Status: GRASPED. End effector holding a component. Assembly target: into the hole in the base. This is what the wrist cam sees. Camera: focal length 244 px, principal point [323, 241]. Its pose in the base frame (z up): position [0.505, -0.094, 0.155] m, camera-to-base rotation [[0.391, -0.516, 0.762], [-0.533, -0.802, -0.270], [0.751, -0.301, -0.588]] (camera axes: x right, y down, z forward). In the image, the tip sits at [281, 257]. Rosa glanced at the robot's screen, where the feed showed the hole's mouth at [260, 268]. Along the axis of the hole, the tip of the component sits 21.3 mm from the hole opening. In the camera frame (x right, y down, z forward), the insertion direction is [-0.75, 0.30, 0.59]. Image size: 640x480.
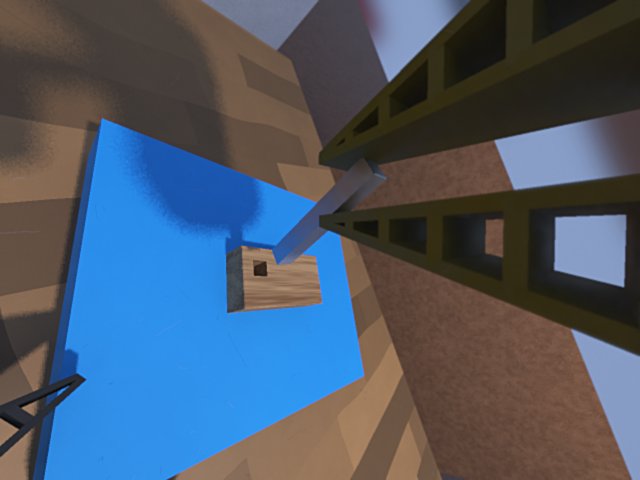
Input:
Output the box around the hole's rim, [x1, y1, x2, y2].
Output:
[252, 259, 267, 276]

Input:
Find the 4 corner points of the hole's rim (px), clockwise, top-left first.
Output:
[252, 259], [266, 260], [267, 276], [253, 275]

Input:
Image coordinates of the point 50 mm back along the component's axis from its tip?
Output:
[355, 185]

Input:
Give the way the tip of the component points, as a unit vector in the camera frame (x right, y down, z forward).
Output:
[-0.63, 0.54, 0.57]

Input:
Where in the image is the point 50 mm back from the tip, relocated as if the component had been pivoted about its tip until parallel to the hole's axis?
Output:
[374, 219]

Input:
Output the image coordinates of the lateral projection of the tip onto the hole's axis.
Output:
[286, 257]

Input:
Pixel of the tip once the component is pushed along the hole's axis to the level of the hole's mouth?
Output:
[254, 268]

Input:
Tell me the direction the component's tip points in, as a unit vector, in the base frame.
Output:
[-0.09, -0.25, -0.96]

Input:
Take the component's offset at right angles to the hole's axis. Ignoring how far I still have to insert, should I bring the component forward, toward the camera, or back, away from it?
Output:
I should bring it back.

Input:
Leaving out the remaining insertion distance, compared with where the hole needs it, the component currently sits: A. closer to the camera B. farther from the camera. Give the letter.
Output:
A

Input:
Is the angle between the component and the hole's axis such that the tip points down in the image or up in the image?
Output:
Down

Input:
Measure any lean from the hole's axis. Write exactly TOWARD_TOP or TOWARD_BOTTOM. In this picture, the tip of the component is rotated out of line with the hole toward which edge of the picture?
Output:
TOWARD_BOTTOM

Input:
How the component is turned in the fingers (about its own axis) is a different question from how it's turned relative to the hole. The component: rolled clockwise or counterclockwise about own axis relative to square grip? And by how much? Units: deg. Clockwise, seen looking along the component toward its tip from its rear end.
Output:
Clockwise, 2°

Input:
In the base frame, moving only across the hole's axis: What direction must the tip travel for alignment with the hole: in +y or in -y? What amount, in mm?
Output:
-y, 2.3 mm

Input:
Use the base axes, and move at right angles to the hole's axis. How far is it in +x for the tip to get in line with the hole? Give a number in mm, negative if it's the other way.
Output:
2.9

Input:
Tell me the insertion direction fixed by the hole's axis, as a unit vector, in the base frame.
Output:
[0.00, 0.00, -1.00]

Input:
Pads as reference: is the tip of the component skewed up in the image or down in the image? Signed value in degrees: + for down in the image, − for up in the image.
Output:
33

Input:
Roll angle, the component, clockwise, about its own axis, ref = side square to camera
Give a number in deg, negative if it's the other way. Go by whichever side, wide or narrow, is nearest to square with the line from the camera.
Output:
32

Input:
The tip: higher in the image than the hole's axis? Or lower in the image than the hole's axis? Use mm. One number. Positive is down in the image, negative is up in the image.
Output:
-1.2
